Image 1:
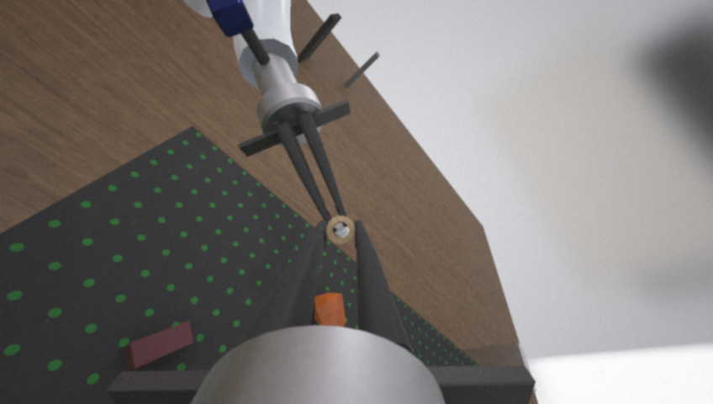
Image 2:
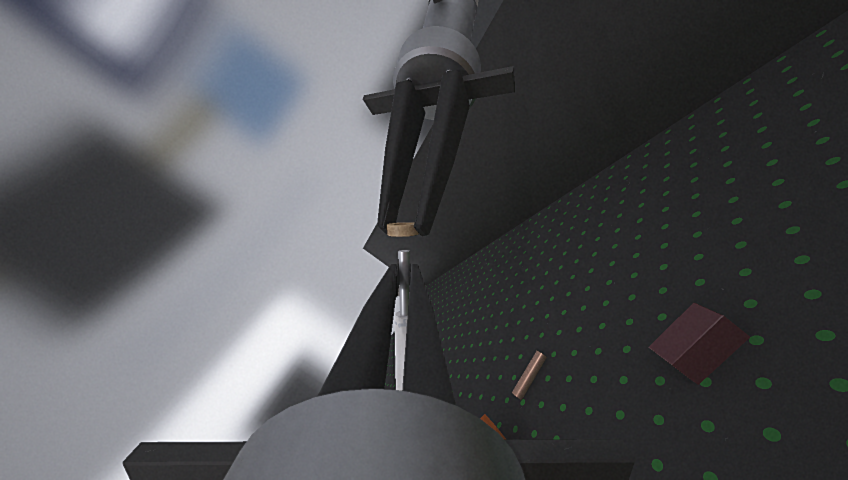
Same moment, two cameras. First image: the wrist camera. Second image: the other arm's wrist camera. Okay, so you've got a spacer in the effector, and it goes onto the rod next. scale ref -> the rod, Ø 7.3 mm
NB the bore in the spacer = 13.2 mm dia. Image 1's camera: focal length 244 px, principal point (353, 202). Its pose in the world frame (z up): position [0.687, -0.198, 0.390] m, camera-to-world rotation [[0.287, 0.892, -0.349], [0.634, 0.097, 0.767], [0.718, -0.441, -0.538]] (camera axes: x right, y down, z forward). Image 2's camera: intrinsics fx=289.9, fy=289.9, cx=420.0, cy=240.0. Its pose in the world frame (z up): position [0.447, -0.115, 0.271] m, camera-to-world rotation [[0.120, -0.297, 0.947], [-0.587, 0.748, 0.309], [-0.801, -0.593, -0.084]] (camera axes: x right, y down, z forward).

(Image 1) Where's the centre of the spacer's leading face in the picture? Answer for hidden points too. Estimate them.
(341, 230)

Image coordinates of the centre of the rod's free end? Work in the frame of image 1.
(338, 224)

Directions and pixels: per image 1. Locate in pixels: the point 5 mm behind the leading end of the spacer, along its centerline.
(340, 229)

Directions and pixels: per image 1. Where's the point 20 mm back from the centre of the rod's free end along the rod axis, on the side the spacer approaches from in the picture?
(336, 222)

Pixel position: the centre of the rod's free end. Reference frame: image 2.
(404, 250)

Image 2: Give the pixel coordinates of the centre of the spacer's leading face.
(403, 234)

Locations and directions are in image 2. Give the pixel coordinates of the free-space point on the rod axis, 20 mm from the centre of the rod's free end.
(403, 221)

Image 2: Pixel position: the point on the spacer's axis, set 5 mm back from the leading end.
(403, 227)

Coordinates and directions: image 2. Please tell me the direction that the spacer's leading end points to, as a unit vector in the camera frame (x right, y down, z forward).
[0.03, 0.99, 0.16]

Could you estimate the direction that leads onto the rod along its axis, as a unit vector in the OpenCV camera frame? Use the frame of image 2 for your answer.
[0.01, 0.99, 0.13]

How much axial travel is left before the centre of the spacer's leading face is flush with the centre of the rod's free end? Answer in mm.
10.5 mm

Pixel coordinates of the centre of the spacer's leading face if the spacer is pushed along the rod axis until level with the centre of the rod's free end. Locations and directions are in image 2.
(404, 249)

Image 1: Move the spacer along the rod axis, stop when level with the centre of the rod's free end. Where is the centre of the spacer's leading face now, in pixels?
(341, 231)

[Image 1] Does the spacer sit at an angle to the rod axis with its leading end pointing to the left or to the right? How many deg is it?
0.4 degrees left

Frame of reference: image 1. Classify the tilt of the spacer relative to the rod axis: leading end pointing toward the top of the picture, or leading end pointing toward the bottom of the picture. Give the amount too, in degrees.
2.3 degrees down

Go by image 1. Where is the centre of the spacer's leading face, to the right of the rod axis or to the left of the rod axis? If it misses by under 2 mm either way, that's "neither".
Right

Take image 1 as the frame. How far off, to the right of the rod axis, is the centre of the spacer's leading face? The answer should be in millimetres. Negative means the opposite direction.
+3.1

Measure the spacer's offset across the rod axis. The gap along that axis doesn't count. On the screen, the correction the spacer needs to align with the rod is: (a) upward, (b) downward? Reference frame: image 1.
(a) upward

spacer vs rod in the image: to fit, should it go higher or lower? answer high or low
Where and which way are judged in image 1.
high
